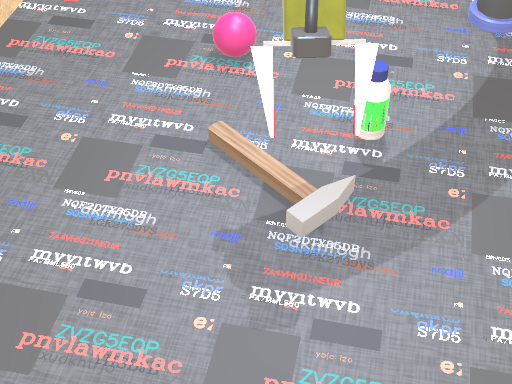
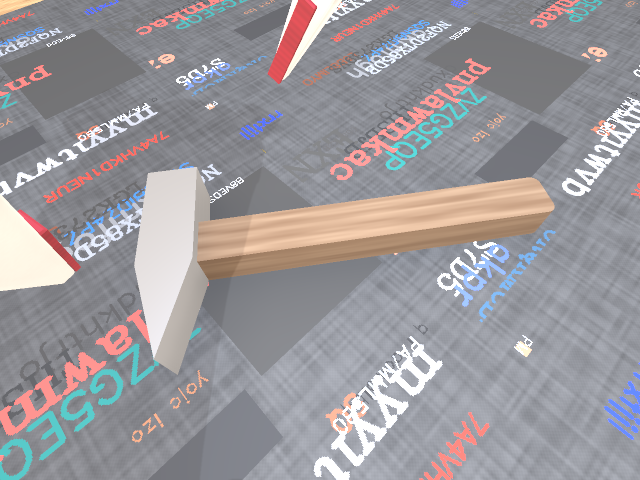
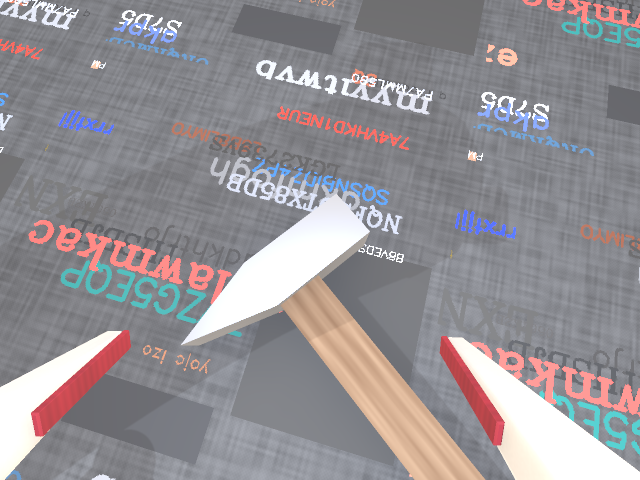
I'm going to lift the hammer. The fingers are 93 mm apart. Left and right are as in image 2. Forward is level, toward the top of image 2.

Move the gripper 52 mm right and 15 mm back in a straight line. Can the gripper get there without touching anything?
Yes
